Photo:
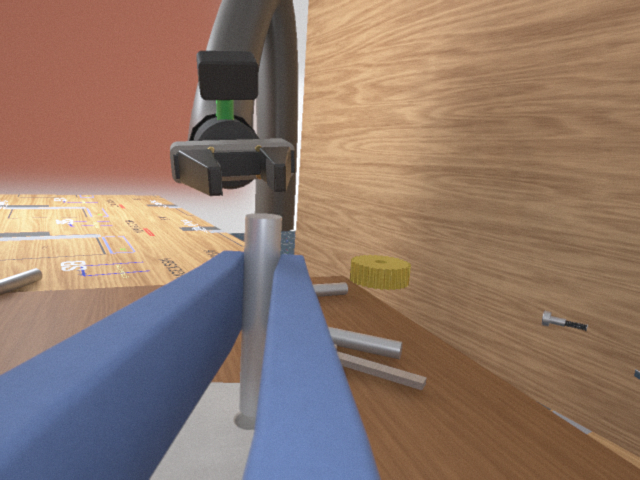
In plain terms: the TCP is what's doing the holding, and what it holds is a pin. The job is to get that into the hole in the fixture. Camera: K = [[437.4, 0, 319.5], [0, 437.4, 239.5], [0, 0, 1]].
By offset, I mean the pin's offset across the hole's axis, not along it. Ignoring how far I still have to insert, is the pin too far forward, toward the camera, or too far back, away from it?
It's too far forward.
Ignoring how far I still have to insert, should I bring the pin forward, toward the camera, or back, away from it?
I should bring it back.
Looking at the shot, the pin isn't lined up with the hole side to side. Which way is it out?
Right
